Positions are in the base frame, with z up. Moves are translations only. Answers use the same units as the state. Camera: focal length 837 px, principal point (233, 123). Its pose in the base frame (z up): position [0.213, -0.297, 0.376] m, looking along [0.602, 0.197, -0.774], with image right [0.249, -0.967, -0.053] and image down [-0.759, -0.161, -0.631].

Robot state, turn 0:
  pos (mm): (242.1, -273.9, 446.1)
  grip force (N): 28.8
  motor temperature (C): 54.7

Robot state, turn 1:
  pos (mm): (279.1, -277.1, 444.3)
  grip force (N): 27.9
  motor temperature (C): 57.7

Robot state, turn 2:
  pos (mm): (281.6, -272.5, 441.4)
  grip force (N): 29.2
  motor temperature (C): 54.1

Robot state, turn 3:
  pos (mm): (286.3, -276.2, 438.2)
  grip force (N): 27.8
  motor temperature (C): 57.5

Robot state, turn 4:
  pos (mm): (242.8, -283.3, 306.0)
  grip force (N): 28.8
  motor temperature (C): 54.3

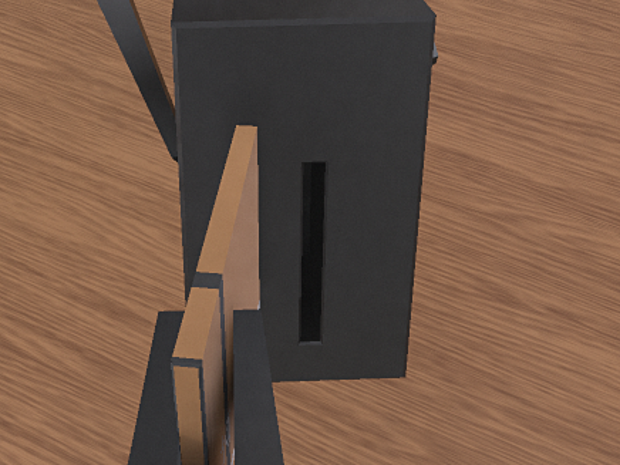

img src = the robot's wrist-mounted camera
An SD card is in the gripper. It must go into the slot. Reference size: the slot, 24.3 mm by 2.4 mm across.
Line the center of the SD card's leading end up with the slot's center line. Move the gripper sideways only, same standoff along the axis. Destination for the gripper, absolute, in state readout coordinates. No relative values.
(241.7, -291.0, 299.1)

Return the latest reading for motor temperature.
54.3 C

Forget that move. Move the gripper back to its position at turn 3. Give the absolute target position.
(286.3, -276.2, 438.2)
